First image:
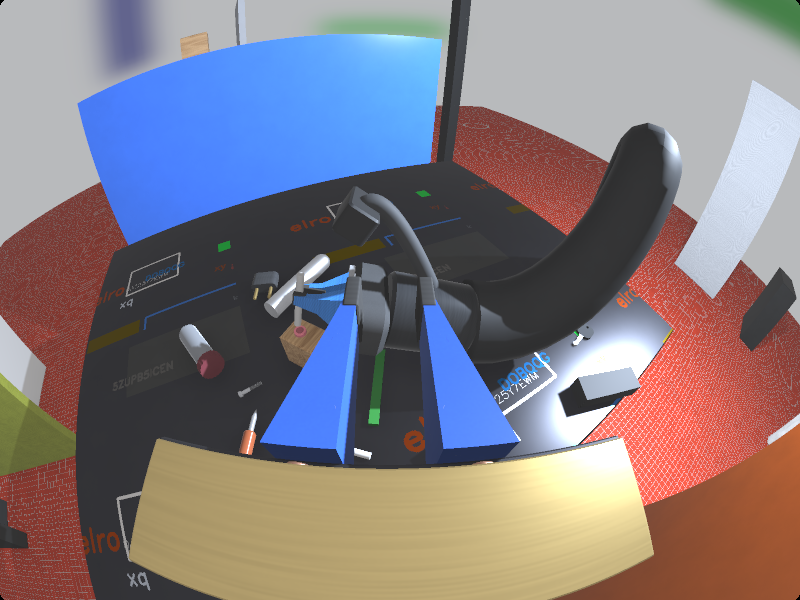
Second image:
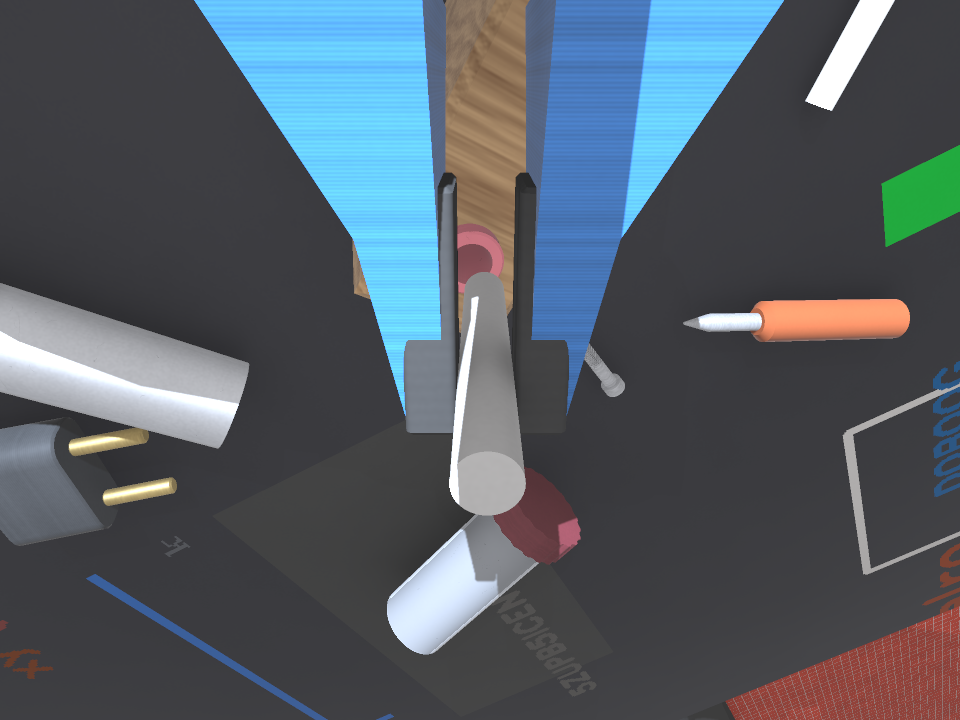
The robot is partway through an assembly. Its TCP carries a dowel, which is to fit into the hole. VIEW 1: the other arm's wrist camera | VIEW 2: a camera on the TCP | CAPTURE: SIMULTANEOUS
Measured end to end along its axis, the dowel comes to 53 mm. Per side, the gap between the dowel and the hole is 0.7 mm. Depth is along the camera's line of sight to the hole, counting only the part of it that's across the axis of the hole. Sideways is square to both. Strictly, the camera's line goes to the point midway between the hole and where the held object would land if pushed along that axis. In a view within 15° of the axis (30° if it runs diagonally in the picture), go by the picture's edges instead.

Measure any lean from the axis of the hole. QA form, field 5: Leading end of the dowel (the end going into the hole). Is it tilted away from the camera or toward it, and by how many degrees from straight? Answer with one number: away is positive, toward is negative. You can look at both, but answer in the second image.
14°
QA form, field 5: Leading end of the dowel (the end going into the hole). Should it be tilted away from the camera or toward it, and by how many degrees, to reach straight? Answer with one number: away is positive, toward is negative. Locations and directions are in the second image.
-14°
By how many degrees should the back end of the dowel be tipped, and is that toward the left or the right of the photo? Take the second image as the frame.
6°, toward the right.
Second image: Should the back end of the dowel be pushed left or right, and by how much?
Right, 6°
